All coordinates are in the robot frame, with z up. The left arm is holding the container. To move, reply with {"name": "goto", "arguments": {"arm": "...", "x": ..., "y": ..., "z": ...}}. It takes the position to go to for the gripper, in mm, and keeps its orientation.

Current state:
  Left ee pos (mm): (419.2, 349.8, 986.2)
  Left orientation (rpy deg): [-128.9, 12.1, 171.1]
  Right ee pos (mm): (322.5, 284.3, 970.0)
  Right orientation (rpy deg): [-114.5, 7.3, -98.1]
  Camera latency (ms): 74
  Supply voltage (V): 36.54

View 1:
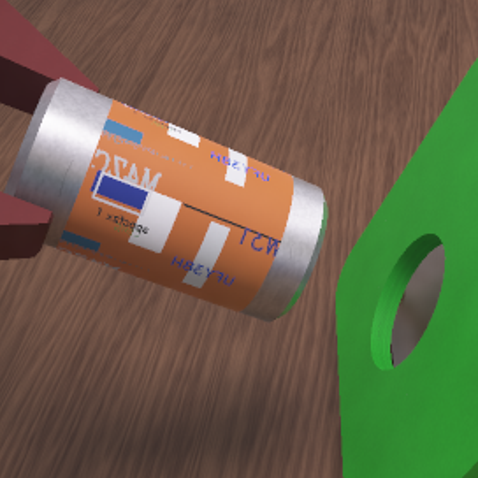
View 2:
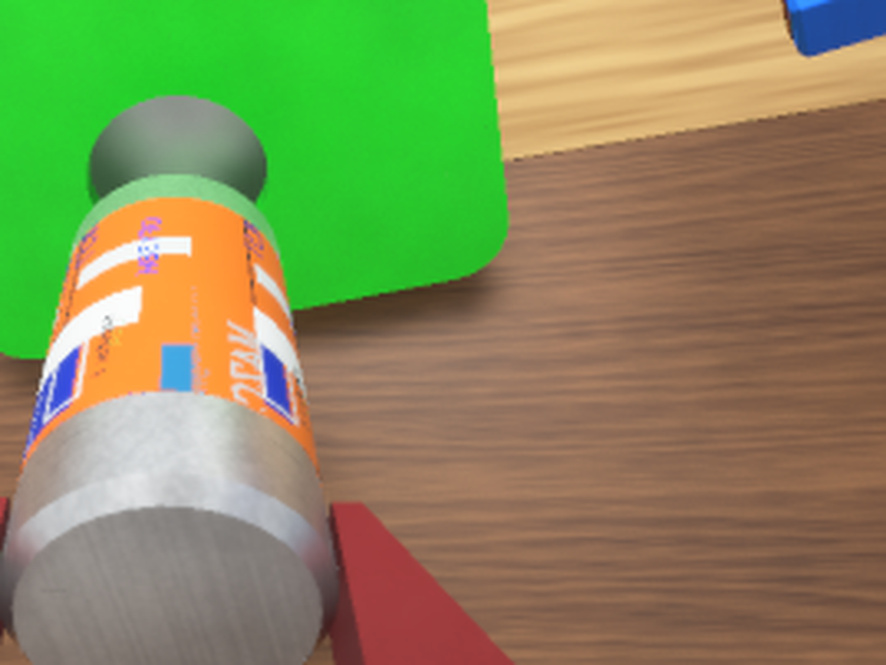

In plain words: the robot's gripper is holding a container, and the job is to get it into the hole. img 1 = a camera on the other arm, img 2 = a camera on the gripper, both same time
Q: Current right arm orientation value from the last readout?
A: [-114.5, 7.3, -98.1]
